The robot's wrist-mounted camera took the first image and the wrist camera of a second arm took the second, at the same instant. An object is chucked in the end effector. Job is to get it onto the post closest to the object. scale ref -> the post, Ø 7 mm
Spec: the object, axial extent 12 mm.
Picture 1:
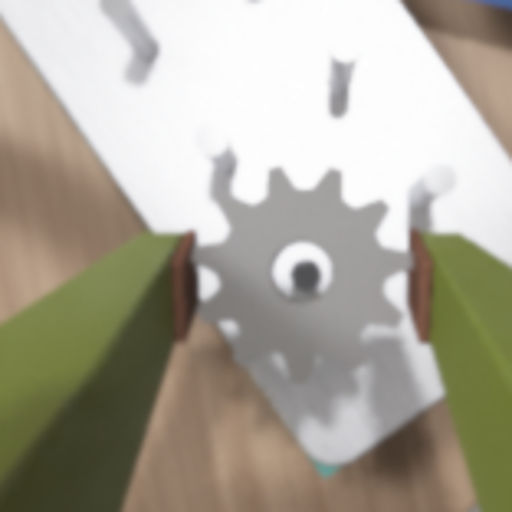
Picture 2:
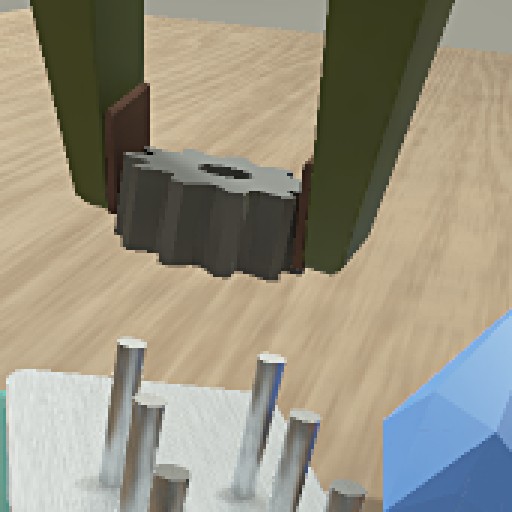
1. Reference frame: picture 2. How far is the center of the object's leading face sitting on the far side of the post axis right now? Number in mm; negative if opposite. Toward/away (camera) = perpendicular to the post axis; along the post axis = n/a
+1
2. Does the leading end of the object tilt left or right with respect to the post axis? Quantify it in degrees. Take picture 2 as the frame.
0°
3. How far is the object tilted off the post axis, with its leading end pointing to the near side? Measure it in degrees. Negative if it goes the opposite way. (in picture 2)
0
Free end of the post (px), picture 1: [306, 274]
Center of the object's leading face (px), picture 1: [302, 272]
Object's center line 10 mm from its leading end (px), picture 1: [302, 272]
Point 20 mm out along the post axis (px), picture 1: [306, 275]
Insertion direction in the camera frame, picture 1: [0.00, 0.01, 1.00]
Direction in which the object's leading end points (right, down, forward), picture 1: [0.00, 0.02, 1.00]
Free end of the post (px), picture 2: [171, 472]
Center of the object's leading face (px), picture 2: [210, 250]
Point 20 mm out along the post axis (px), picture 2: [190, 369]
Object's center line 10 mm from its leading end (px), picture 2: [222, 186]
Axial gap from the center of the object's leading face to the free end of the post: 40 mm
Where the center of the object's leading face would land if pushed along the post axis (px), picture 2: [170, 470]
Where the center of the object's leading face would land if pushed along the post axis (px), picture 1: [303, 271]
